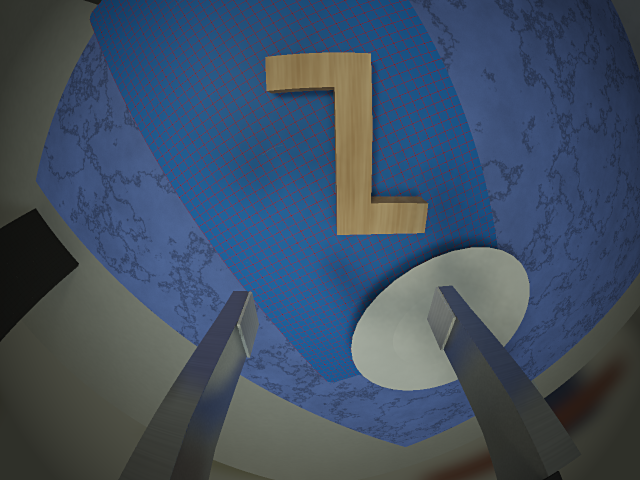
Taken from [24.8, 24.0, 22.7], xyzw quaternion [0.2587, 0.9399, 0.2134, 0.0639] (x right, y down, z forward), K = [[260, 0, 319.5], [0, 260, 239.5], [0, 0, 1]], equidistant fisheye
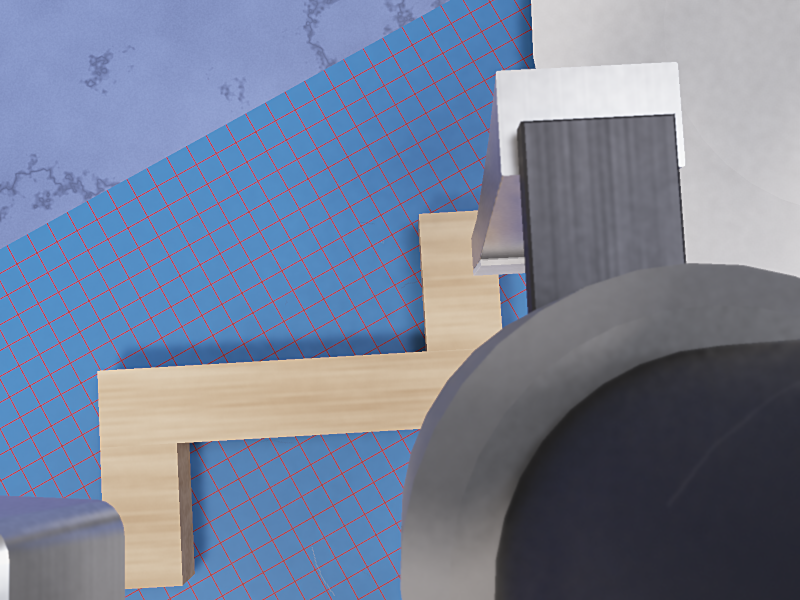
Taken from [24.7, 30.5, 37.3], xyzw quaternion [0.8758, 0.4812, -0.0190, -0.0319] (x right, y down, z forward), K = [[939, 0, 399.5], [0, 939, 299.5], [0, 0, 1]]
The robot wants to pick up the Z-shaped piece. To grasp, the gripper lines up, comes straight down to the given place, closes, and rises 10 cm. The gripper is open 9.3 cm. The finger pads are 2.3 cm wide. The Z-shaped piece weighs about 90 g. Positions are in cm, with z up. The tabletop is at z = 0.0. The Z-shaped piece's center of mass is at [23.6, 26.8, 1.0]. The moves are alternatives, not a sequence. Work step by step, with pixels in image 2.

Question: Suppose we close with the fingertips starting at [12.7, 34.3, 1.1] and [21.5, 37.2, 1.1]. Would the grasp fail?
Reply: Open fingertips: [318, 60] and [502, 209]
Their height above the table: 1.1 cm
Way in: a finger hits the Z-shaped piece at [494, 218].
Answer: Yes

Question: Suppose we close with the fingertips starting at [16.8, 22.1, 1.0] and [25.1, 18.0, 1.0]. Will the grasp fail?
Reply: Open fingertips: [108, 312] and [129, 556]
Their height above the table: 1.0 cm
Way in: a finger hits the Z-shaped piece at [104, 563].
Answer: Yes.

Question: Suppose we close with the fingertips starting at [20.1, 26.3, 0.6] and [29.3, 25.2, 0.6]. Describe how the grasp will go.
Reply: Open fingertips: [246, 327] and [348, 546]
Their height above the table: 0.6 cm
Way in: clear.
The fingers overlap it by 1.4 cm from their tips.
Width at the pads: 3.5 cm
Once gripped, the pads press on it head-on.
Weight: about 90 g
Center of mass: [305, 396], 1.0 cm horizontally from the middle of where it's gripped
The pads can hold that.
Answer: It's held firmly, and lifts cleanly.

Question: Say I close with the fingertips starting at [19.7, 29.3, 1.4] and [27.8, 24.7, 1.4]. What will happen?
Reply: Open fingertips: [304, 275] and [315, 521]
Their height above the table: 1.4 cm
Way in: clear.
The fingers overlap it by 0.6 cm from their tips.
Width at the pads: 2.8 cm
Once gripped, the pads press on it head-on.
Weight: about 90 g
Center of mass: [305, 396], 0.2 cm horizontally from the middle of where it's gripped
The pads can hold that.
Answer: It's held firmly, and lifts cleanly.
